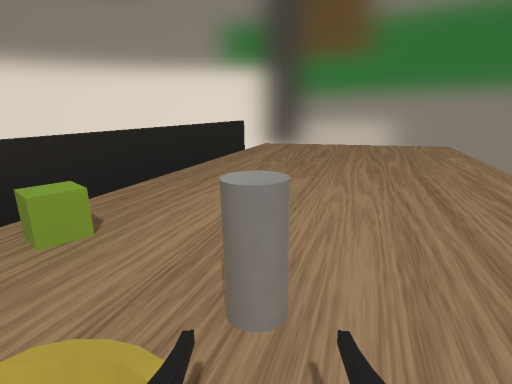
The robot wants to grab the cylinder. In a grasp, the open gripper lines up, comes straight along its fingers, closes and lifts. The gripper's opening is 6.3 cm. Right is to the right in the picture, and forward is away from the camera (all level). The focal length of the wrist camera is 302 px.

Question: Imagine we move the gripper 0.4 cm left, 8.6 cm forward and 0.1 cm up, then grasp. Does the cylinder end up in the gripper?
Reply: Yes.

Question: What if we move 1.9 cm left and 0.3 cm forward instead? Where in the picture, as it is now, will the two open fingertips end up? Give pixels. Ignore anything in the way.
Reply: (155, 331) and (293, 331)

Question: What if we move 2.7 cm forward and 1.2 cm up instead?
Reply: (203, 279) and (324, 279)
